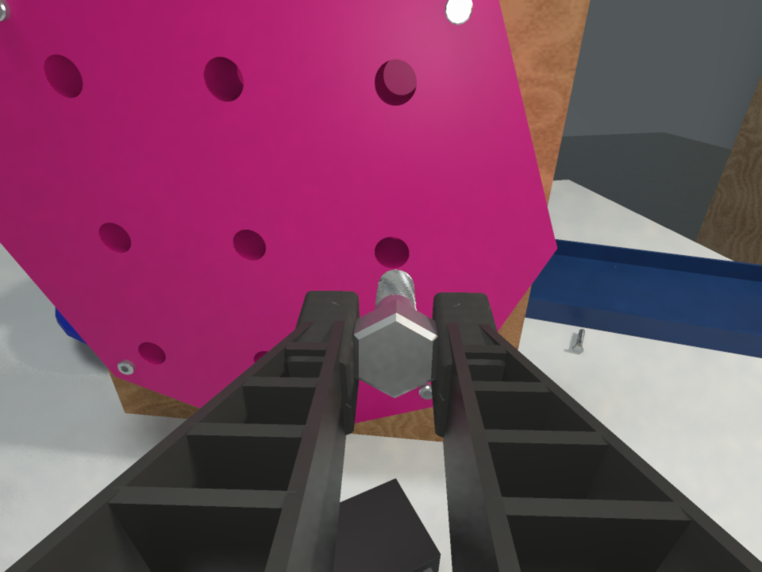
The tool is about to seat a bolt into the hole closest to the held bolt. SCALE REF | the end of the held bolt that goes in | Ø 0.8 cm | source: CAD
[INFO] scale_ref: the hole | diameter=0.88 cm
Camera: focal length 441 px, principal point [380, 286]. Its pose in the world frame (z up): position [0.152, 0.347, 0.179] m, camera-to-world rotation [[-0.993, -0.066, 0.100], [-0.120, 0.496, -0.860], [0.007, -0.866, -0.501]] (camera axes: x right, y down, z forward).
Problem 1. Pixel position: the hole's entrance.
[391, 252]

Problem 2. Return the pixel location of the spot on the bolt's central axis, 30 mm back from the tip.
[395, 350]

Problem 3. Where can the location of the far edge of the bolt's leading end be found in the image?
[392, 302]

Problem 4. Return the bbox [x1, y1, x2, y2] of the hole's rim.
[374, 236, 409, 268]

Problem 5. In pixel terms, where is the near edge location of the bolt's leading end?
[398, 269]

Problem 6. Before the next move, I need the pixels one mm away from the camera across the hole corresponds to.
3.6

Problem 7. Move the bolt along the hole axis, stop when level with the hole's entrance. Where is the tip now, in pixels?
[400, 253]

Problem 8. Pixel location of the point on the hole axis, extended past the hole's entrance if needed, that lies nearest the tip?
[385, 285]

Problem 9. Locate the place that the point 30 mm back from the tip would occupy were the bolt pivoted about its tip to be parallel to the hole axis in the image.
[381, 379]

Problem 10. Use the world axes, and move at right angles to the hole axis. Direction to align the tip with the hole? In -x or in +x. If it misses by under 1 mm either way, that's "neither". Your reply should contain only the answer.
+x

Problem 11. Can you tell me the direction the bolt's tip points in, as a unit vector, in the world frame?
[0.08, -0.98, -0.18]

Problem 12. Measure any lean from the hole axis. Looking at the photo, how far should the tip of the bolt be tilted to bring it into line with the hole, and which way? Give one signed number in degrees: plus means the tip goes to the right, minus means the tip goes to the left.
2.6°

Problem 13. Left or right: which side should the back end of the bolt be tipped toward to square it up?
Left

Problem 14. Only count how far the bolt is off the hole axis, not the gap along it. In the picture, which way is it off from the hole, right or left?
right

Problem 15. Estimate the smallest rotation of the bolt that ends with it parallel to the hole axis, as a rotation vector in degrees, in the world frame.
[-11, 0, -4]

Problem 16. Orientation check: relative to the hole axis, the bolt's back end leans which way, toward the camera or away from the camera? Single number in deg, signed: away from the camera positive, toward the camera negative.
-11.1

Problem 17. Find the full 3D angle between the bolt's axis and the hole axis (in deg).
11.4°
